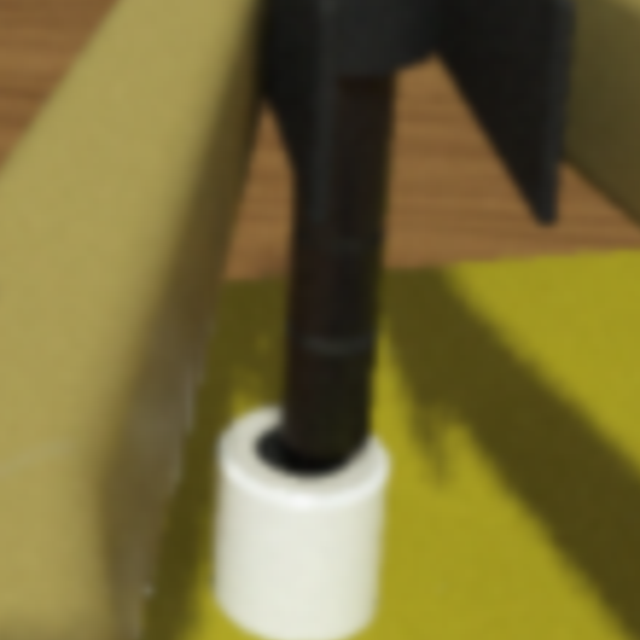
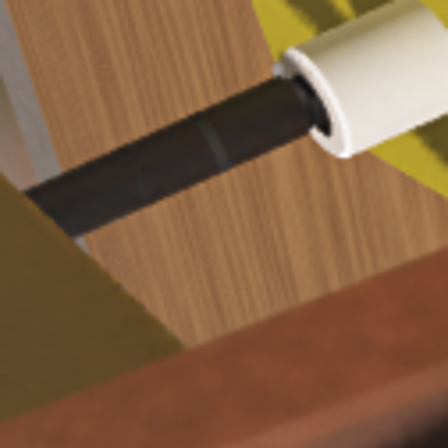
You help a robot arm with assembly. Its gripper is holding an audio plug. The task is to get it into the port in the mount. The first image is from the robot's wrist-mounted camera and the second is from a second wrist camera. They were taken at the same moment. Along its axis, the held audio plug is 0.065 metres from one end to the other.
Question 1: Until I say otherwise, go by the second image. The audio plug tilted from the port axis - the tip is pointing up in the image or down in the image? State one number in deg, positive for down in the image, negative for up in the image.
0
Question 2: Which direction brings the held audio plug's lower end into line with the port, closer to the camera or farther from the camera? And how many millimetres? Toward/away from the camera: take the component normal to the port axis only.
farther, 1 mm
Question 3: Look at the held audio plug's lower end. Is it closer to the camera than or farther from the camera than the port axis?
closer
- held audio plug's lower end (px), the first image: (324, 442)
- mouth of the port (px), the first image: (303, 450)
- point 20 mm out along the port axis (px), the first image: (318, 192)
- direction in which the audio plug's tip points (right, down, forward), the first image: [0.00, 0.94, 0.34]
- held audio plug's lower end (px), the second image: (301, 100)
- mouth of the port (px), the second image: (312, 104)
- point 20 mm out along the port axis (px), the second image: (114, 194)
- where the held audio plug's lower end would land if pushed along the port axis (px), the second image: (312, 96)
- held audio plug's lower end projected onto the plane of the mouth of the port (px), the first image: (323, 455)
